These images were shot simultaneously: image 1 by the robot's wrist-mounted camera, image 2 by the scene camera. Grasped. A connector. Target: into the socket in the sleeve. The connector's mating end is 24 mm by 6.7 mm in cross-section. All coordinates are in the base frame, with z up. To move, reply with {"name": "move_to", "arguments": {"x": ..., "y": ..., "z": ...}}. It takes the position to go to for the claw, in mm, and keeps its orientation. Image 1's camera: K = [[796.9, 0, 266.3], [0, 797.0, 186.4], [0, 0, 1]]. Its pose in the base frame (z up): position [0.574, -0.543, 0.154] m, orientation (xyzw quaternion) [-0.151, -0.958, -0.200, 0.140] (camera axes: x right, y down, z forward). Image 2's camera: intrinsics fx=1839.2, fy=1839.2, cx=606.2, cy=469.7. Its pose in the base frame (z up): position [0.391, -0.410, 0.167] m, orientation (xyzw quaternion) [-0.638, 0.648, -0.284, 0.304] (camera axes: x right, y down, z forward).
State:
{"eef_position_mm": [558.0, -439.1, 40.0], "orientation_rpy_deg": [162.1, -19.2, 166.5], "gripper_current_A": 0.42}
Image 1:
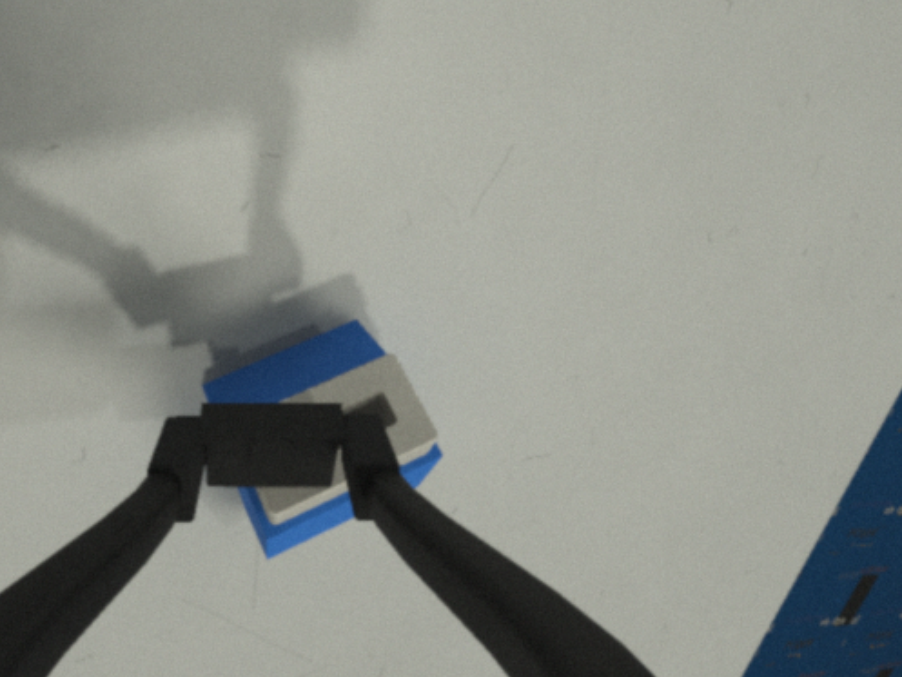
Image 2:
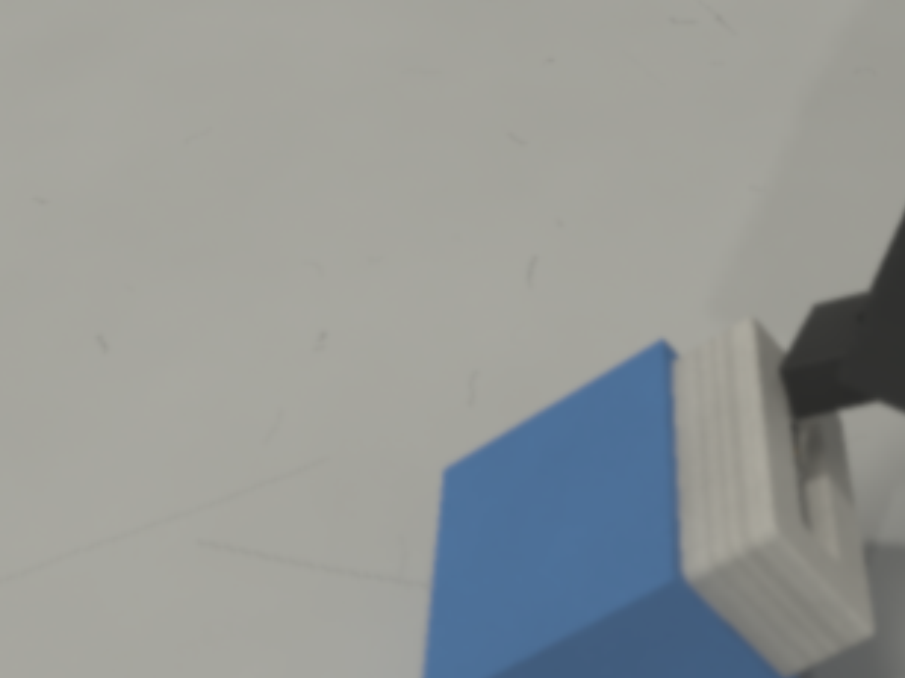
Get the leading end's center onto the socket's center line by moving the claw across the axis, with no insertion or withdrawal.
{"name": "move_to", "arguments": {"x": 542.3, "y": -440.3, "z": 38.2}}

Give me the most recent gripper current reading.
0.42 A

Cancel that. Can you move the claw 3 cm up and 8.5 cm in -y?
{"name": "move_to", "arguments": {"x": 558.0, "y": -524.1, "z": 70.0}}
